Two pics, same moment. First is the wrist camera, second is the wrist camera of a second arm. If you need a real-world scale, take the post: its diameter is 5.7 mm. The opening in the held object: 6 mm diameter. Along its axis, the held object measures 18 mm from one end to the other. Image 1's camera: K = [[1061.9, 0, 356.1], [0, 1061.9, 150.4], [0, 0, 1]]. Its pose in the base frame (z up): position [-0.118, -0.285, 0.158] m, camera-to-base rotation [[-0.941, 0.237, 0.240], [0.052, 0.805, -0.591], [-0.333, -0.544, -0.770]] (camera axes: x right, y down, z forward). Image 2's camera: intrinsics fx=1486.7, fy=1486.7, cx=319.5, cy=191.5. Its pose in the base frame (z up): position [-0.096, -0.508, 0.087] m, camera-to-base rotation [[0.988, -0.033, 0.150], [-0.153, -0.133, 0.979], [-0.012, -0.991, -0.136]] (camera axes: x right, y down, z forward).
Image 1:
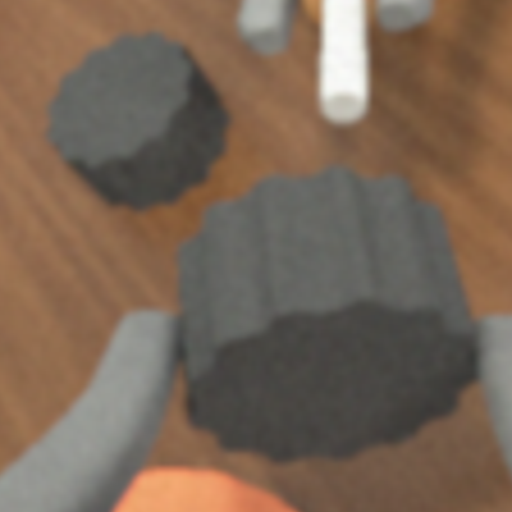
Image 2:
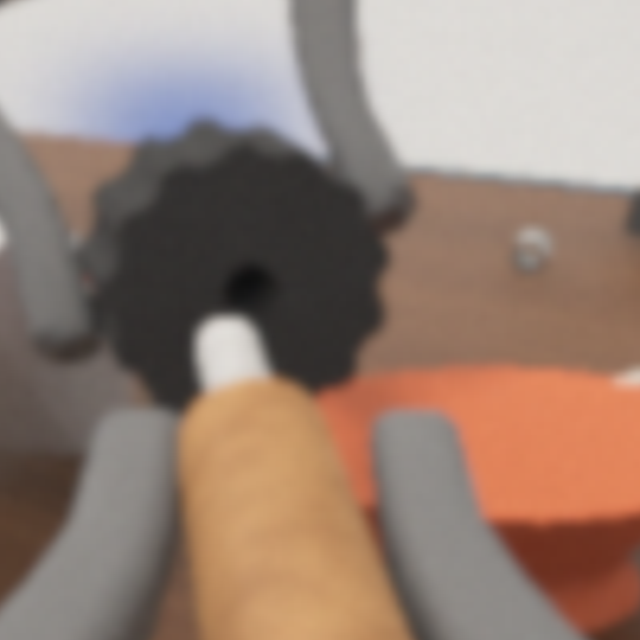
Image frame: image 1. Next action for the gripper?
Tilt the held object's rear end 9° to the left, pivoting on its leading end. Shift the held object 4 mm to the right and 4 mm nearer to the camera. Then slide it straight on.
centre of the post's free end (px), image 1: (343, 106)
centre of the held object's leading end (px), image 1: (314, 259)
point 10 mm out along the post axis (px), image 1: (343, 162)
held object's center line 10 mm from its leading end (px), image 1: (325, 328)
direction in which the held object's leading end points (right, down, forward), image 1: [-0.16, -0.72, 0.67]
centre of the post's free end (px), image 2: (227, 347)
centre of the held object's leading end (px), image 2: (250, 290)
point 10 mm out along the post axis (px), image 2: (218, 311)
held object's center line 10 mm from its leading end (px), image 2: (229, 267)
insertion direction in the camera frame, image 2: [0.15, 0.26, -0.95]
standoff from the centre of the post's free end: 22 mm
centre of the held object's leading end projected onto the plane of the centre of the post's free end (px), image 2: (276, 367)
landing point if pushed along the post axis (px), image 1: (317, 126)
